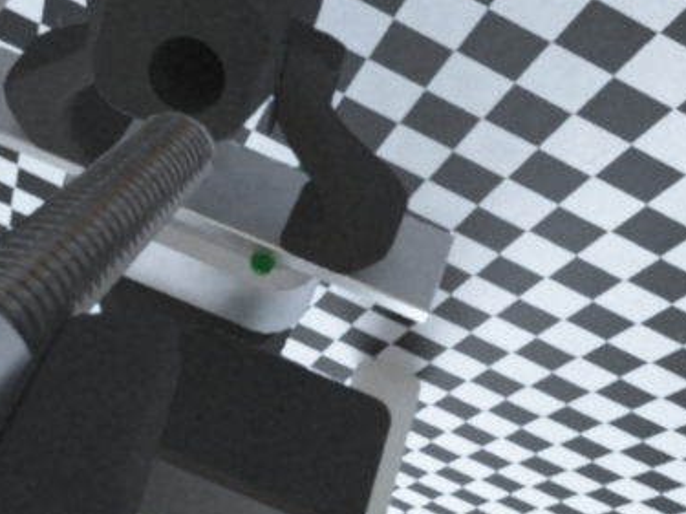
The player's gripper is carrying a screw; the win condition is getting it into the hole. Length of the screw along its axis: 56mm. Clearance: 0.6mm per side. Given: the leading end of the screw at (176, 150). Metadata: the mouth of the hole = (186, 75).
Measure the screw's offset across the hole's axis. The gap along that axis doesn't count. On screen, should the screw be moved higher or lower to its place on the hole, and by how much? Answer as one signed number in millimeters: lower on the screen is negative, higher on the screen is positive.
+4 mm
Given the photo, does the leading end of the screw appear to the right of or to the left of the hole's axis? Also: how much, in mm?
Right, 5 mm
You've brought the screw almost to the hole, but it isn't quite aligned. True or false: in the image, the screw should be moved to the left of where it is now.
True
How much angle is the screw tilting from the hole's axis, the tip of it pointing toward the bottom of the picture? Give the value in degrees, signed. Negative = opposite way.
+1.4
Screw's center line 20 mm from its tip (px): (105, 218)
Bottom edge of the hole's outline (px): (189, 114)
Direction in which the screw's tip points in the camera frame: [0.13, -0.30, 0.95]
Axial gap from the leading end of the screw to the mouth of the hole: 18 mm
